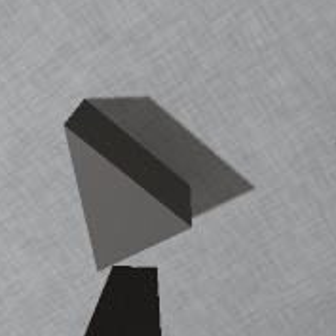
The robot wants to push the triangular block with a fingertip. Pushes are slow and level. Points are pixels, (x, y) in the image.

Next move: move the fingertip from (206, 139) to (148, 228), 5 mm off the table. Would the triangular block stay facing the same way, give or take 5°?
No.
